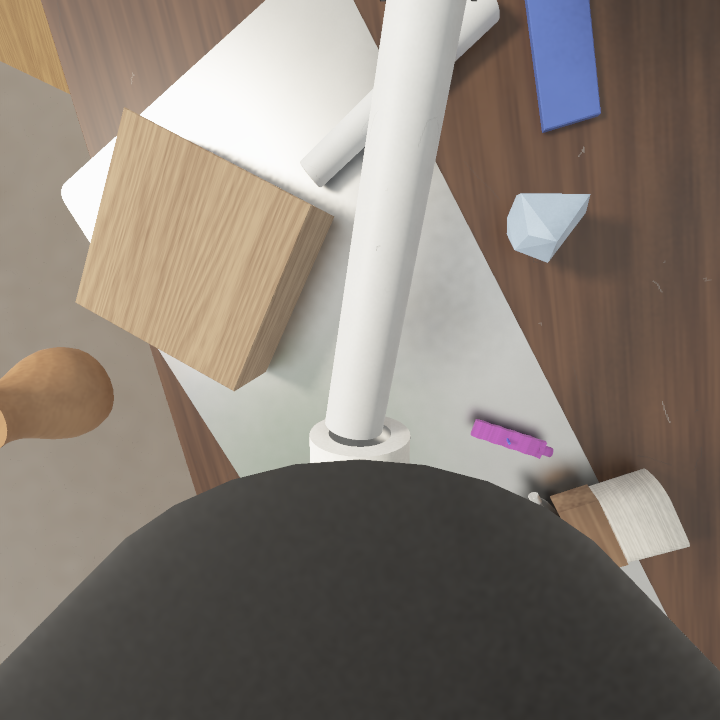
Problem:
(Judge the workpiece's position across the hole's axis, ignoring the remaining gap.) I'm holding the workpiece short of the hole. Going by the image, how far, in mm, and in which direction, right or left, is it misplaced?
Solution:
2 mm, left
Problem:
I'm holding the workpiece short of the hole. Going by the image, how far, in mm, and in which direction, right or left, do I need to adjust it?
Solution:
2 mm, right
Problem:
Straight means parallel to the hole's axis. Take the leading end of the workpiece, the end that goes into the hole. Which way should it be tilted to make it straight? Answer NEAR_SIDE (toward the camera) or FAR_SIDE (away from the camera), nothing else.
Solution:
NEAR_SIDE
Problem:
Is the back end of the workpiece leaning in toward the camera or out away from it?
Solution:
toward
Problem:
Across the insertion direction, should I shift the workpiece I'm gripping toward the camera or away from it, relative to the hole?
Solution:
I should shift it toward the camera.
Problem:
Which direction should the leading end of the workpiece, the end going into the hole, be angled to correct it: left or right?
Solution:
right
